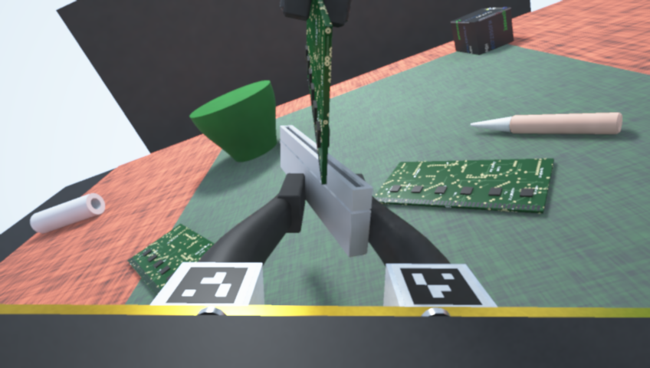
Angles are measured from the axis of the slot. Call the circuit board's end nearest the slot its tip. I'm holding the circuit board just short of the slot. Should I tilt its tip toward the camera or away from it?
Toward the camera.

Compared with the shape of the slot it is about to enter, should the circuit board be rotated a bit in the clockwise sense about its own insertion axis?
No

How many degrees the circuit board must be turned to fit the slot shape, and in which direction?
14° counterclockwise
